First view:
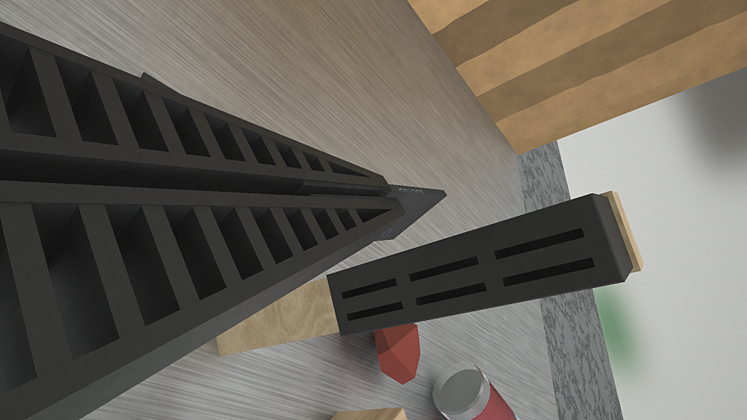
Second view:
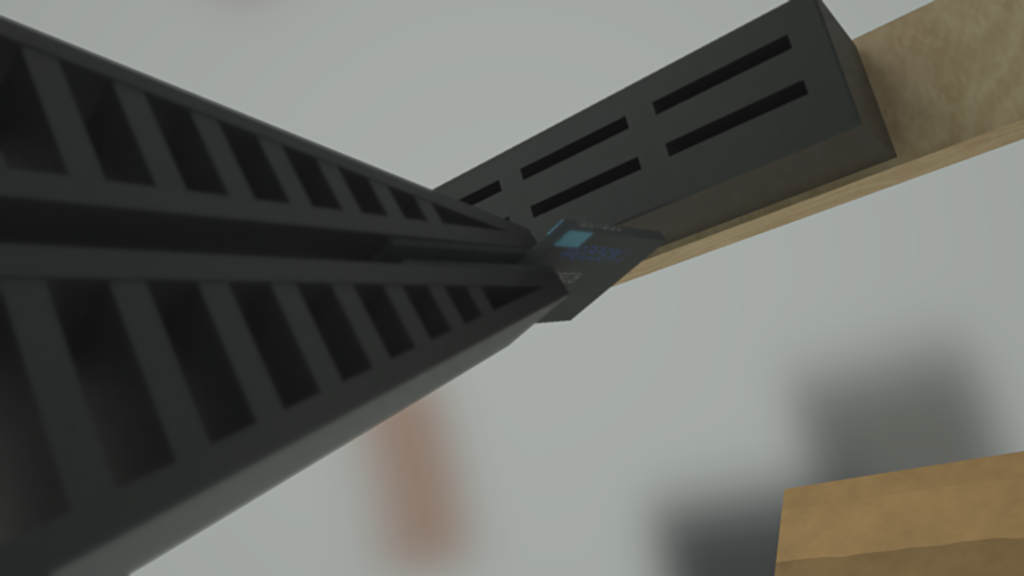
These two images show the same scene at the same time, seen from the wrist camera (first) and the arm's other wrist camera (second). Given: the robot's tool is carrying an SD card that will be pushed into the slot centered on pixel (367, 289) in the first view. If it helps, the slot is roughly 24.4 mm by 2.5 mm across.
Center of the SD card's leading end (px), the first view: [417, 215]
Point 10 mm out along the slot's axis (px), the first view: [350, 293]
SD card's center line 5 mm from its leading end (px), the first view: [410, 215]
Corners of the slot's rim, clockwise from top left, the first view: [341, 292], [395, 277], [397, 285], [342, 299]
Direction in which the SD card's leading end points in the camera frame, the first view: [0.56, 0.01, 0.83]
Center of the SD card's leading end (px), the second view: [614, 277]
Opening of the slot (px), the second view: [732, 120]
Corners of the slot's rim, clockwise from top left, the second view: [664, 143], [803, 79], [808, 94], [669, 157]
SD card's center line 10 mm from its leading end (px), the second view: [586, 277]
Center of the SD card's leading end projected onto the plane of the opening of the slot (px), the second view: [619, 277]
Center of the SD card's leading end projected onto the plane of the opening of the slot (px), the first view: [420, 215]
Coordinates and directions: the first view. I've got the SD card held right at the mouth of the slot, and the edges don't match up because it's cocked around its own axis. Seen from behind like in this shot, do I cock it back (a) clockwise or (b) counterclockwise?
a
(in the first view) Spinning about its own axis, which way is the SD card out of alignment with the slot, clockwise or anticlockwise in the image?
It's out anticlockwise.
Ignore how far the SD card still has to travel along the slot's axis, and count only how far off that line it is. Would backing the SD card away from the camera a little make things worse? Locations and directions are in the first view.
No
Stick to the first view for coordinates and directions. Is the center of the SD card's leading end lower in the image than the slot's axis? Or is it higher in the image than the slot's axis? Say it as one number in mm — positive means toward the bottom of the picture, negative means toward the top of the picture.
-22
